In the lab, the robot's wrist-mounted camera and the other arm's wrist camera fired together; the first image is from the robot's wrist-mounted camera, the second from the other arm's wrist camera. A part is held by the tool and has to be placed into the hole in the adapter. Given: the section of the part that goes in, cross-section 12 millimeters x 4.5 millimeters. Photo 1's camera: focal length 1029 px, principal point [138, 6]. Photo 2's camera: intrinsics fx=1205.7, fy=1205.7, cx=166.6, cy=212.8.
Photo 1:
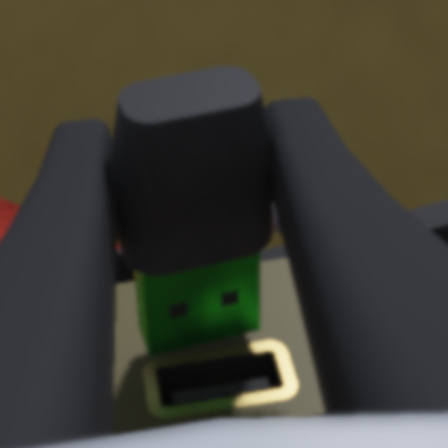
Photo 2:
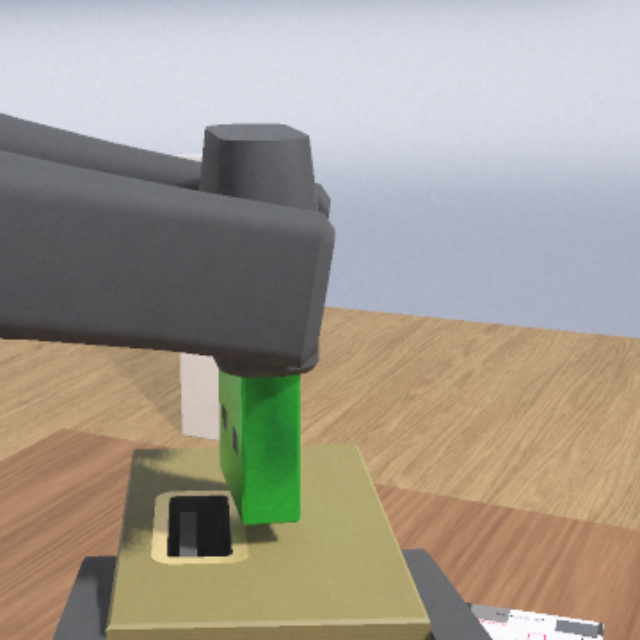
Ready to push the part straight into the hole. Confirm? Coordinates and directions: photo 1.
No. Roll the part 7° clockwise, as seen from its rear end. Move the part 1.6 mm right and 4.7 mm to the near side. Then push it straight in.
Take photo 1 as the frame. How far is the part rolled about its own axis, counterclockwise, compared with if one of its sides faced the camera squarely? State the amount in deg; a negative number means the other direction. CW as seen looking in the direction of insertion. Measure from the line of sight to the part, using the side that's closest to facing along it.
15
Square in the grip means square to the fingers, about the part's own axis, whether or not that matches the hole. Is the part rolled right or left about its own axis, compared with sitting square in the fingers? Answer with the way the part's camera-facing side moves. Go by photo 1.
Right
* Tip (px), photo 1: [199, 329]
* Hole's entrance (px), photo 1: [219, 378]
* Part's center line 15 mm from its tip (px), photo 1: [194, 217]
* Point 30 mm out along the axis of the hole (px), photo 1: [200, 141]
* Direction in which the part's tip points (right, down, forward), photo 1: [0.06, 0.87, 0.49]
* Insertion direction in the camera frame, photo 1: [0.09, 0.86, 0.50]
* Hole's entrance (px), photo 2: [199, 525]
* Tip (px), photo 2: [257, 494]
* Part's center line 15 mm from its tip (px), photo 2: [256, 314]
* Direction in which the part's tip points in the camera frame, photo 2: [0.02, 0.99, 0.17]
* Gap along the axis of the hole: 2.1 mm
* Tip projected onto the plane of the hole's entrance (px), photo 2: [258, 518]
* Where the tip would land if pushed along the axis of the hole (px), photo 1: [200, 343]
